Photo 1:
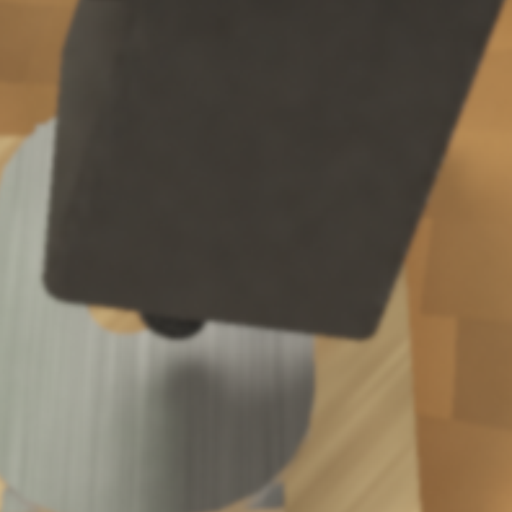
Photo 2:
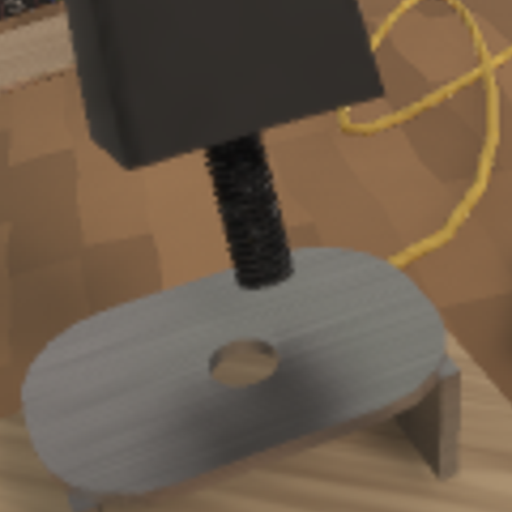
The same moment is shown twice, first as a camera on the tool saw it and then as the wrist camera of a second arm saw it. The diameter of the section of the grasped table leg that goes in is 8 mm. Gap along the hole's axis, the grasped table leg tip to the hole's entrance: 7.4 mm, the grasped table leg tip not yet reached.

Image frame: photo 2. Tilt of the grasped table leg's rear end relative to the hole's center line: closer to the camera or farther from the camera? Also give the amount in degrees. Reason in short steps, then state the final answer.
If it were straight, the grasped table leg would be seen about 55° from end-on
It's seen about 70° from end-on
Its rear end leans 70 - 55 = 15° farther from the camera, so its bottom points closer to the camera
Answer: farther, 15°
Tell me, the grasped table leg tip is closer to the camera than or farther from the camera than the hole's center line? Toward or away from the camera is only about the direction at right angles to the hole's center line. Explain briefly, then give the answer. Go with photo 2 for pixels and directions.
Photo 2: bottom at (265, 277), hole at (243, 361)
Photo 1: bottom at (172, 310), hole at (128, 298)
Let g be the gap along the axis, d the offset away from photo 2's camera, and s the offset to the right in photo 2
s ≈ 4.6 mm
In photo 2 it looks 10.2 mm out along the axis: 0.76 g + 0.64 d - 0.02 s = 10.2
In photo 1 it looks 4.3 mm across the axis (right is positive): 0.89 d - 0.46 s = 4.3
Solving: g = 7.5 mm, d = 7.2 mm
Answer: farther
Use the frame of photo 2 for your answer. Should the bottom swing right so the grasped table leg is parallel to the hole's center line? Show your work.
Bottom at (265, 277)
30 mm back along its center line: (211, 54)
If it were straight, that would be at (235, 66)
The difference has a component of 22.2 px left
At about 8.66 px/mm, that's 22.2 / 8.66 = 2.6 mm
Its rear end leans asin(2.6 / 30) = 5° that way, so its bottom points right
Answer: no
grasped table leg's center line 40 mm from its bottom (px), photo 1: (262, 55)
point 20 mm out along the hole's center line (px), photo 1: (106, 191)
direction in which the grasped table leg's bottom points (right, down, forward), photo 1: [-0.27, 0.50, 0.82]
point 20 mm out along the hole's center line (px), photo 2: (220, 232)
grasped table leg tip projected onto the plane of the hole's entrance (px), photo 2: (272, 322)
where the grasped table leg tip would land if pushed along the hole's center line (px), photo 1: (178, 346)
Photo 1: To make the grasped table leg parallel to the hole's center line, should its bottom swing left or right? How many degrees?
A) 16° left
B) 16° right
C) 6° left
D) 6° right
B
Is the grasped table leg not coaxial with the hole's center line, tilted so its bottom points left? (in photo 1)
yes
